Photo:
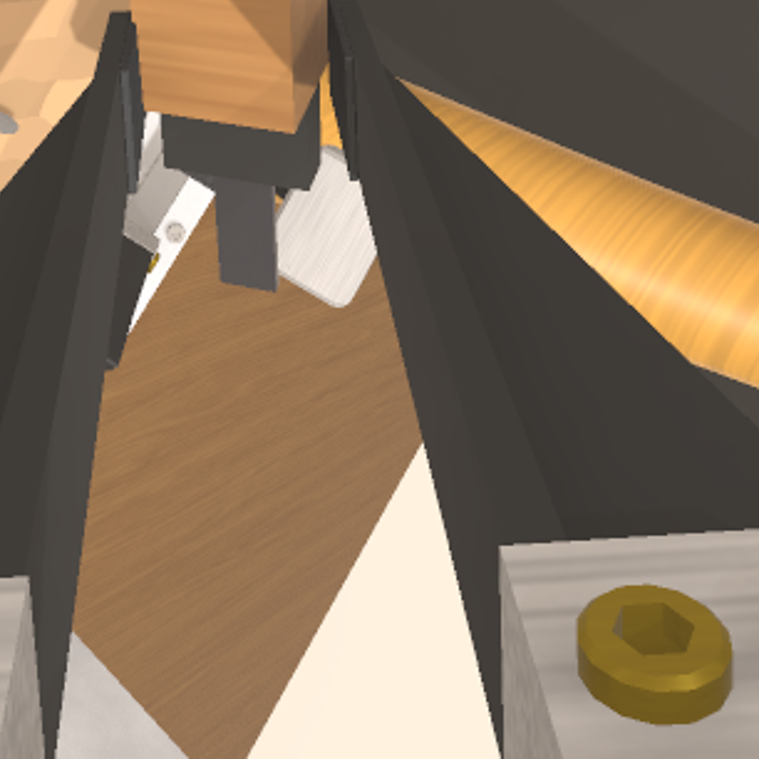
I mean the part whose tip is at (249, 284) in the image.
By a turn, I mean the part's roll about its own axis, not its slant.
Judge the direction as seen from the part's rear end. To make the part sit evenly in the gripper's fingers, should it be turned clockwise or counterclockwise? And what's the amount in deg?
20° counterclockwise

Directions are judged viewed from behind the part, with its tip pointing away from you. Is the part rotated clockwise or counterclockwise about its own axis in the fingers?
Clockwise

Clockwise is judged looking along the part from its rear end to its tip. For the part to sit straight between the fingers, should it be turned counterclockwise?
Yes

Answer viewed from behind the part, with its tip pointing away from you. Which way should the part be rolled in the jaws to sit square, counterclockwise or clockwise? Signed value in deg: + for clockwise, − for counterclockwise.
-20

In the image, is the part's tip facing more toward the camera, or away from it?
Away
